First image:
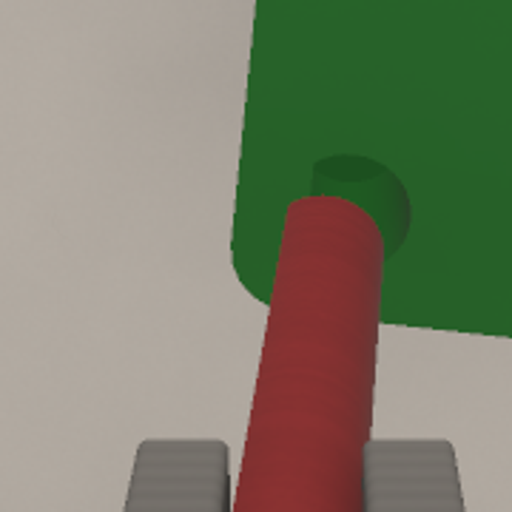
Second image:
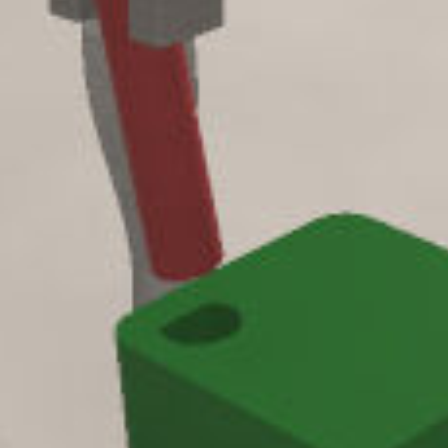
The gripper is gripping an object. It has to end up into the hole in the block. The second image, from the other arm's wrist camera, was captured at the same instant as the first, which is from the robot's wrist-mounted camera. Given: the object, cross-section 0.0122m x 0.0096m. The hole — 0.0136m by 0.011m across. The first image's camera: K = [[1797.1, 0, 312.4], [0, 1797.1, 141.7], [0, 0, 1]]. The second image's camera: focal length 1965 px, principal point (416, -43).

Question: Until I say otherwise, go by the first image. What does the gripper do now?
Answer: Tilt the object's rear end 5° toward the viewer, pivoting on its tip. Roll it 6° clockwise, as seen from its rear end. Shift the object 0.23 cm to the right. Then guide it straight in.
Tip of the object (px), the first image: (323, 250)
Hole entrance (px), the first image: (347, 214)
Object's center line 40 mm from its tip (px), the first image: (292, 479)
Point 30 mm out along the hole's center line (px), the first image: (342, 335)
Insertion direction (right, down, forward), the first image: [0.03, -0.33, 0.94]
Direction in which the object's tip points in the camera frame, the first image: [0.07, -0.41, 0.91]
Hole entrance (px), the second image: (201, 323)
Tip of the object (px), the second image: (186, 261)
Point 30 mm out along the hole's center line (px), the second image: (185, 158)
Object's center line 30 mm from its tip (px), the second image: (154, 97)
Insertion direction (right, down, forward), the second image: [0.05, 0.94, 0.34]
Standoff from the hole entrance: 1.07 cm
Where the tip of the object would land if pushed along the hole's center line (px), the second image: (192, 318)
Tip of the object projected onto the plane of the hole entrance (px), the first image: (326, 211)

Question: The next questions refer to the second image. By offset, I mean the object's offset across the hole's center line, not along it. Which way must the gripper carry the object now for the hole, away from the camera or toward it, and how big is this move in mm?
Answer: Toward the camera, 1.9 mm.

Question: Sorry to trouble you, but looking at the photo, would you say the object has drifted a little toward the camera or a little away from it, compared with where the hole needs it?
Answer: away
